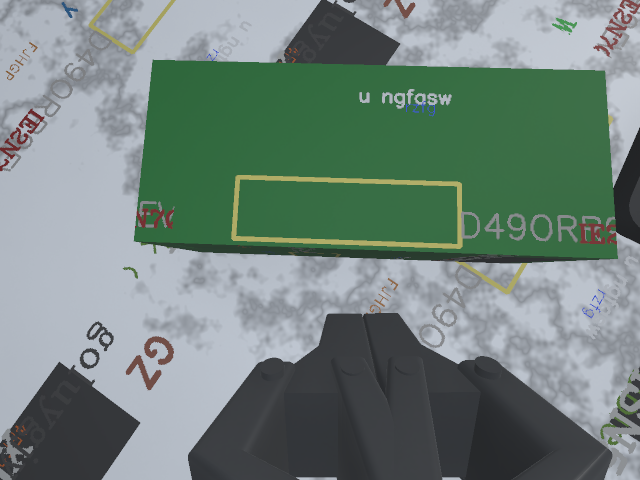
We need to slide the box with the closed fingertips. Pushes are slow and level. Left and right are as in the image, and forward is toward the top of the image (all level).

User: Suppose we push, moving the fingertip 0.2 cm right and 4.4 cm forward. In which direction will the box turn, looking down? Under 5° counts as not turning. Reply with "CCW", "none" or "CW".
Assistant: none
